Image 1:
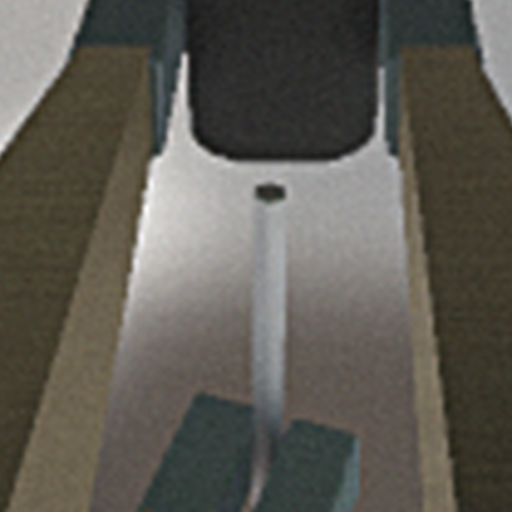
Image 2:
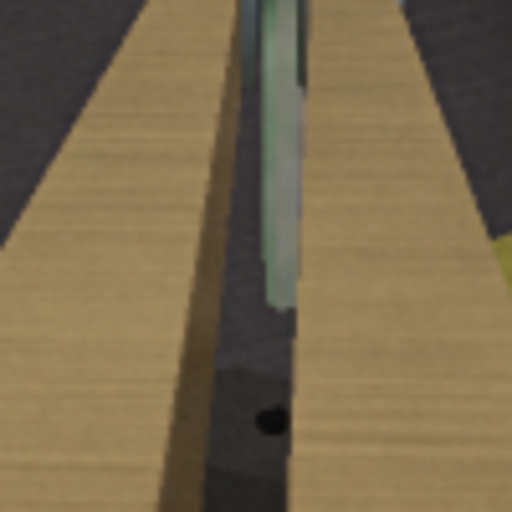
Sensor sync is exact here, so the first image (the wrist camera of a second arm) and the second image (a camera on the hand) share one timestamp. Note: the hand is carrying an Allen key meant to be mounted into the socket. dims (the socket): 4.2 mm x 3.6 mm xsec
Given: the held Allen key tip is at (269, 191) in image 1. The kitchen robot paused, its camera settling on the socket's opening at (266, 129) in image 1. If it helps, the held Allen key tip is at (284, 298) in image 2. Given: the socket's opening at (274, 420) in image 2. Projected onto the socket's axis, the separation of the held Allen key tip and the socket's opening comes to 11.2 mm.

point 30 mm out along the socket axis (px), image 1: (270, 343)
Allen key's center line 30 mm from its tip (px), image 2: (284, 30)
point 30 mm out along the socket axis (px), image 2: (272, 147)
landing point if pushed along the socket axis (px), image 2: (284, 396)
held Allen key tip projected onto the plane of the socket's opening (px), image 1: (268, 109)
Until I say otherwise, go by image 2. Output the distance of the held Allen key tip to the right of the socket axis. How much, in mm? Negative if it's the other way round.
1.0
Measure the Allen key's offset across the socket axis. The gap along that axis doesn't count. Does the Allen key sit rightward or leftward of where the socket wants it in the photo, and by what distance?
Rightward, 1.0 mm
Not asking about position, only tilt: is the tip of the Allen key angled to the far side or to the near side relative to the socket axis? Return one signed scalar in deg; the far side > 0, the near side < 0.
2.0
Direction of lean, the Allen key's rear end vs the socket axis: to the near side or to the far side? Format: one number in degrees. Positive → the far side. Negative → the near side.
-2.0
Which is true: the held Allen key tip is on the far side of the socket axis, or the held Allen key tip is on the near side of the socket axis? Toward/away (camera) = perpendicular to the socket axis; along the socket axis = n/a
far side
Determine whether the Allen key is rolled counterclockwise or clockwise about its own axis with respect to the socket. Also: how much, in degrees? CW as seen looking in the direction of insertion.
Can't tell exactly from this view: somewhere between 18.0 deg clockwise and 24.0 deg counterclockwise. I'd look again from closer, or from another side.
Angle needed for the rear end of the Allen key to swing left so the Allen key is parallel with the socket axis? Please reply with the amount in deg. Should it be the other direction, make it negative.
0.3
